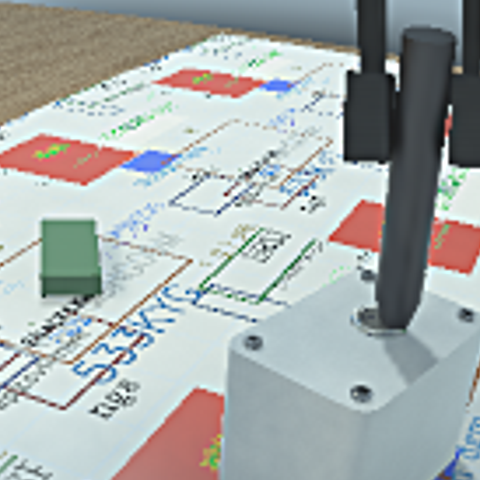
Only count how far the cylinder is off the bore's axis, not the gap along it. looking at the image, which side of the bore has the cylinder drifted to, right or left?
right

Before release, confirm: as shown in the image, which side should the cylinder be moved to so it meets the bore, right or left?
Left

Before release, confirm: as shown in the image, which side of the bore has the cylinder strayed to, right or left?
Right

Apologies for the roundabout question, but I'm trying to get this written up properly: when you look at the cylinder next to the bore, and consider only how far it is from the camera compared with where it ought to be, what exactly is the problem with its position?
It's too close to the camera

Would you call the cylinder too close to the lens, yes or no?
Yes

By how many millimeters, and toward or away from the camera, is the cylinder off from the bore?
2.7 mm toward the camera.

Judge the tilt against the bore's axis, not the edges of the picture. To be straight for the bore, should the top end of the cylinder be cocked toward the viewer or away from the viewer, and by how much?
Away from the viewer, 6°

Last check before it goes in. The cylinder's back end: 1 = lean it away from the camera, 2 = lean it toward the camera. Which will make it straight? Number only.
1

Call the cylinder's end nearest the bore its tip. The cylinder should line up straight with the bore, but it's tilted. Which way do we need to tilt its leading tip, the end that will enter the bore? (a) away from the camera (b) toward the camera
b
